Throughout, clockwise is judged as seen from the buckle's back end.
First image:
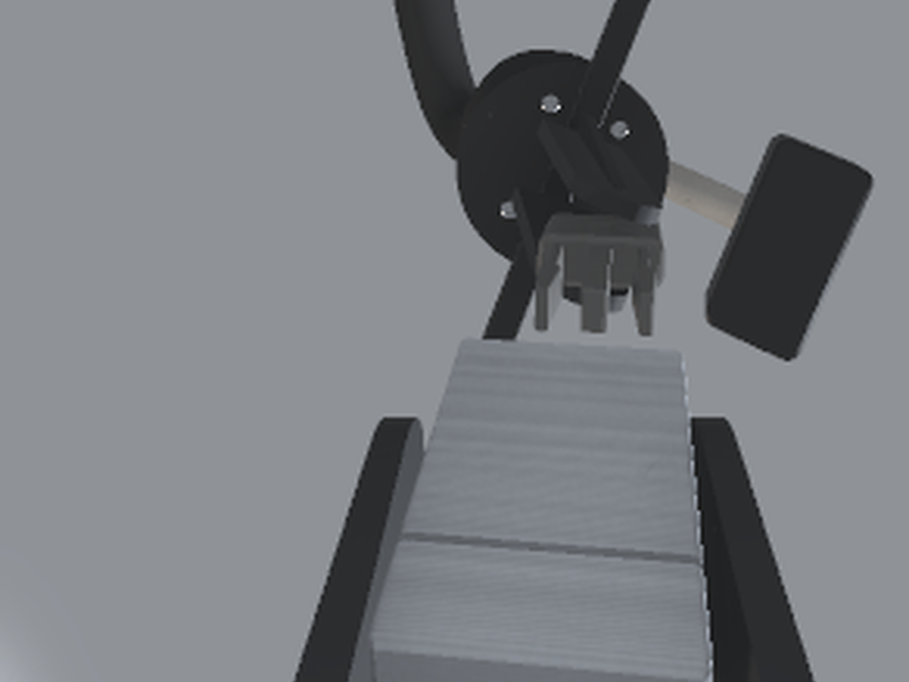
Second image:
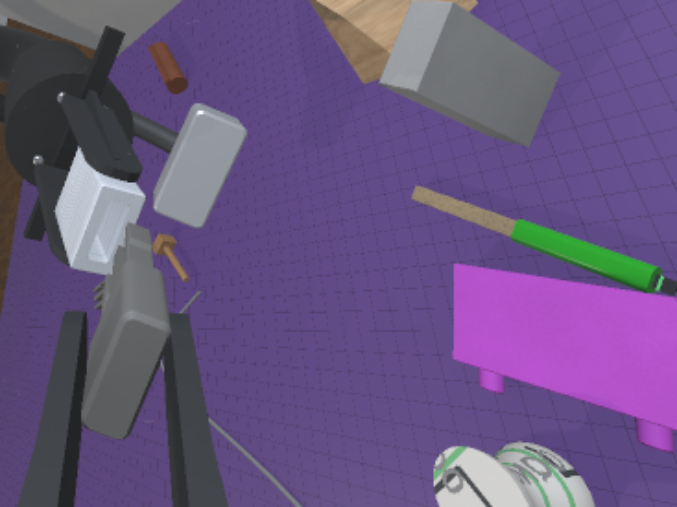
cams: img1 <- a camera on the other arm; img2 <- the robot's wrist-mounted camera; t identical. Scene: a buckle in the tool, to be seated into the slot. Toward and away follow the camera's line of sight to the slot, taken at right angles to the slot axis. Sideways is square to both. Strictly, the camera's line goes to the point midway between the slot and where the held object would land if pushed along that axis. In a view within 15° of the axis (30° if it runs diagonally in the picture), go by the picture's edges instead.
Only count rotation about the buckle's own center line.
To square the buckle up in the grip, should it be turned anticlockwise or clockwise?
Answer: anticlockwise

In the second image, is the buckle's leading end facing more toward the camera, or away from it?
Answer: away
